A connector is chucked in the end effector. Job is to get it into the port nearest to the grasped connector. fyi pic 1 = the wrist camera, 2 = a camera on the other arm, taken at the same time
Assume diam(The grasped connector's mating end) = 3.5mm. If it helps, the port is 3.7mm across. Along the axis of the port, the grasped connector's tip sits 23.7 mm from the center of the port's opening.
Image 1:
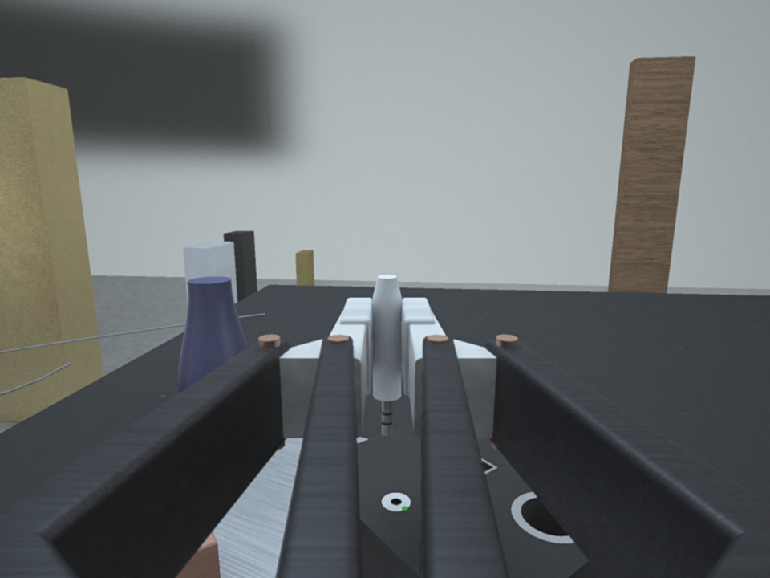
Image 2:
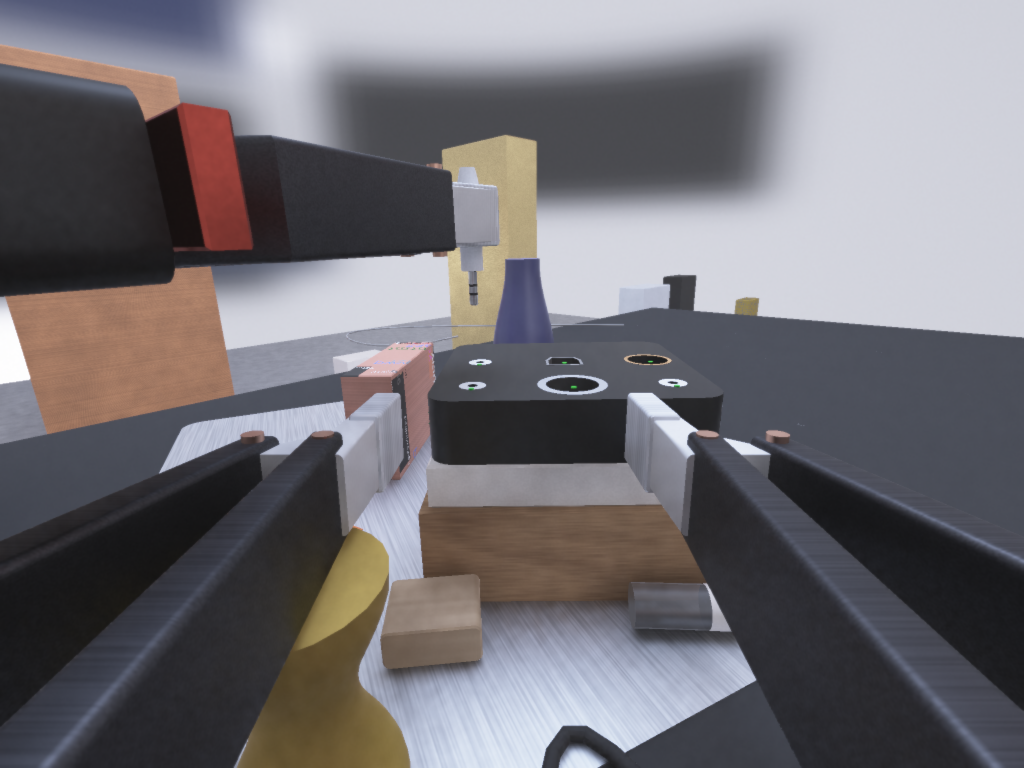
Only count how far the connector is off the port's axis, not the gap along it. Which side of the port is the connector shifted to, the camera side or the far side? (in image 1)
The far side, 0.9 mm.
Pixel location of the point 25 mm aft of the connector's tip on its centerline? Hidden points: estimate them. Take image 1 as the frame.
(387, 362)
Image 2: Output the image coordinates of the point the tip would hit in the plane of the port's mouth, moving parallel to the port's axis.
(476, 360)
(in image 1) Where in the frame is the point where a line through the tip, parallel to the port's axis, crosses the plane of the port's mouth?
(387, 499)
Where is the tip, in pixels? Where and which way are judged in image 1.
(387, 435)
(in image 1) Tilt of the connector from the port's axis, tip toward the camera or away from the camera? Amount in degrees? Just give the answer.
Away, 1 degree
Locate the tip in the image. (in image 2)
(474, 305)
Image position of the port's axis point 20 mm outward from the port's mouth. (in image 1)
(396, 446)
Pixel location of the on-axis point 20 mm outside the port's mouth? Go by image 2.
(478, 314)
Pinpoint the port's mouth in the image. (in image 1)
(396, 501)
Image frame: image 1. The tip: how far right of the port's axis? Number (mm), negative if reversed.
-3.1
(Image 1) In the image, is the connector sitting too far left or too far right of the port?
Left
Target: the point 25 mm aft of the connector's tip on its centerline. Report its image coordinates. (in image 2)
(470, 242)
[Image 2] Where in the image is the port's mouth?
(480, 362)
